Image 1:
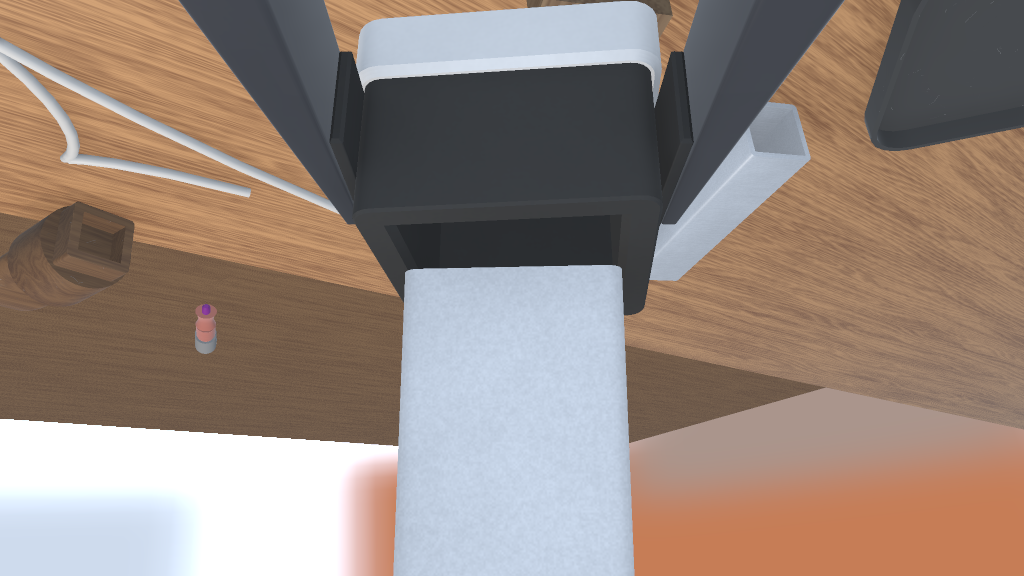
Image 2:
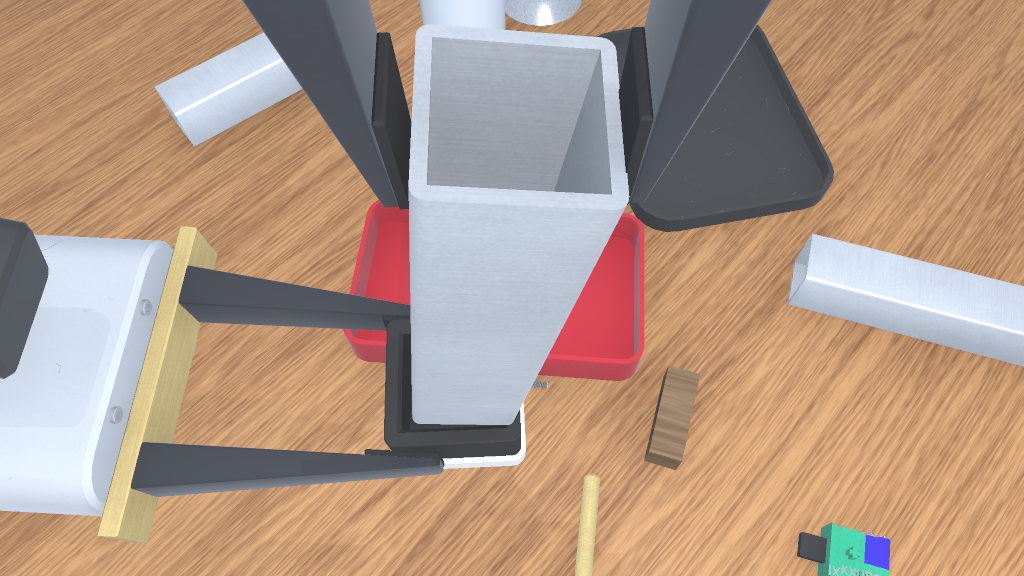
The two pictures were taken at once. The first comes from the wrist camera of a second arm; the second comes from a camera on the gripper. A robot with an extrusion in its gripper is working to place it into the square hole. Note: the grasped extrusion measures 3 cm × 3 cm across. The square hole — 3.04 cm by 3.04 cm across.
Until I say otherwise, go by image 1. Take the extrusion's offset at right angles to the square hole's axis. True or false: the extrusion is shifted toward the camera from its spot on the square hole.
False
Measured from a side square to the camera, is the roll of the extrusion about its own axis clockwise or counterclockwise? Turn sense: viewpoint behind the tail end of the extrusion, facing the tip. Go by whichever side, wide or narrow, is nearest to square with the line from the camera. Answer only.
Counterclockwise
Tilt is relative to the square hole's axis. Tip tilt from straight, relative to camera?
8° toward the camera.
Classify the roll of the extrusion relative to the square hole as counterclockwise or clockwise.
Clockwise
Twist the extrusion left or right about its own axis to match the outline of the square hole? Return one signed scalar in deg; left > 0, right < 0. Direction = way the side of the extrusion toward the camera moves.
2
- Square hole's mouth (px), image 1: (517, 271)
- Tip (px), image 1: (518, 295)
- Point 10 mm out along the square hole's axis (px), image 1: (517, 334)
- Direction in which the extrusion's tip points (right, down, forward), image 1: [0.00, -0.97, 0.26]
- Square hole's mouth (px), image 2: (451, 377)
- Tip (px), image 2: (464, 375)
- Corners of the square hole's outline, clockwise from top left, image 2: (402, 332), (499, 328), (503, 424), (400, 429)
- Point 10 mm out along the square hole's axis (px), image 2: (448, 367)
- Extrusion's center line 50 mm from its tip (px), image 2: (477, 313)
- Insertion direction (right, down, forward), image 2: [0.01, 0.40, 0.92]
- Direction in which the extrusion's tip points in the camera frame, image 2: [-0.12, 0.39, 0.91]
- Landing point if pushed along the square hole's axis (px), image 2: (464, 377)
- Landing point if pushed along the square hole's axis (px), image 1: (518, 282)
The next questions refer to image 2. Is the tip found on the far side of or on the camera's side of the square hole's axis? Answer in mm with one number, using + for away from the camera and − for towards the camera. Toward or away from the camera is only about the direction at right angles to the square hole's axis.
-1.1
